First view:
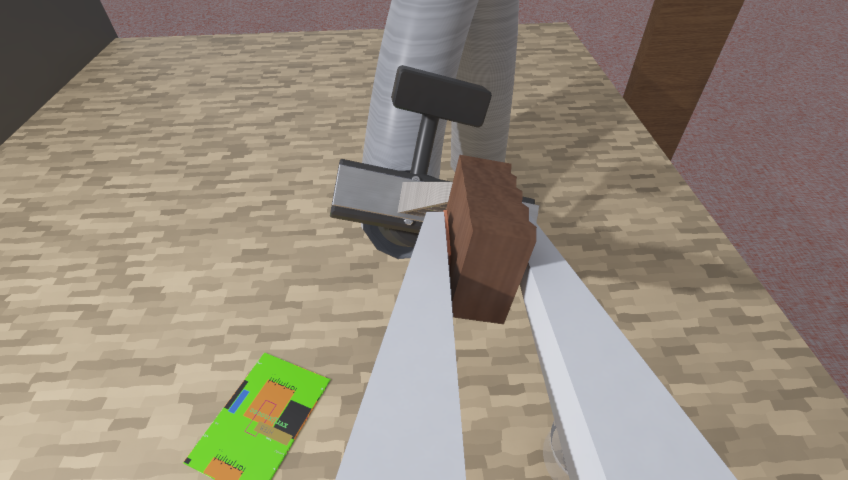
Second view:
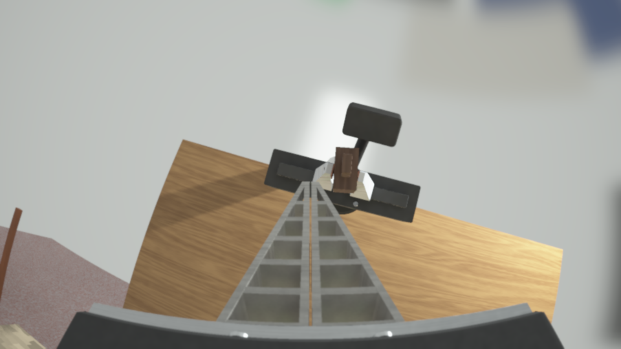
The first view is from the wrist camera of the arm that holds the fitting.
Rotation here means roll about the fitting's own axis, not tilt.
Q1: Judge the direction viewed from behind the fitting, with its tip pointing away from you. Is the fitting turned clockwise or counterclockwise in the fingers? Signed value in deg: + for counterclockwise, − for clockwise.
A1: -11
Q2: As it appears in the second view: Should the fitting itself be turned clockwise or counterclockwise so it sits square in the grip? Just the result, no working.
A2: clockwise
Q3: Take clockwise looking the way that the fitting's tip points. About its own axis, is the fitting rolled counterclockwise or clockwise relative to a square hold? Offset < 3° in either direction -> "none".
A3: clockwise
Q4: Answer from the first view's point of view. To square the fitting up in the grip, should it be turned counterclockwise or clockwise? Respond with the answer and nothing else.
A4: counterclockwise
